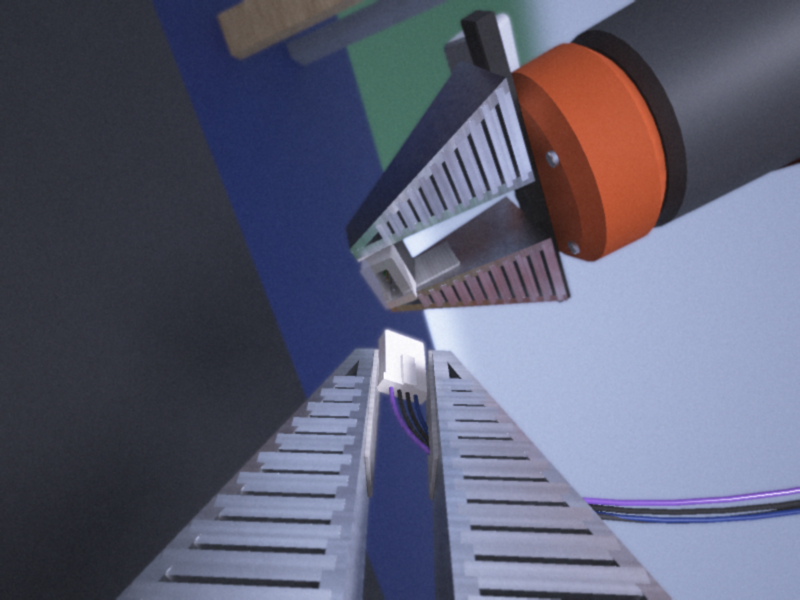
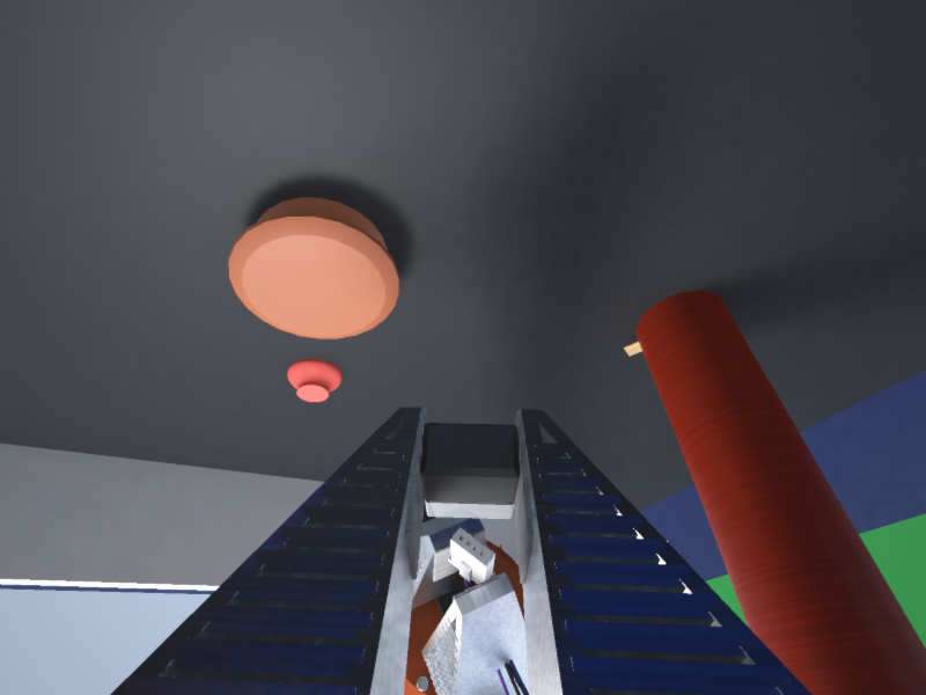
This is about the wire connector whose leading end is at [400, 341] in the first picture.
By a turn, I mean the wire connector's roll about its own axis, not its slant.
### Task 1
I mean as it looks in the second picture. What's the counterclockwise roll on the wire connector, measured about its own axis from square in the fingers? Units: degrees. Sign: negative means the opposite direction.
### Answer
28

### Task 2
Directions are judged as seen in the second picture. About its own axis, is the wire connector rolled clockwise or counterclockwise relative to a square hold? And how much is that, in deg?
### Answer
counterclockwise, 28°
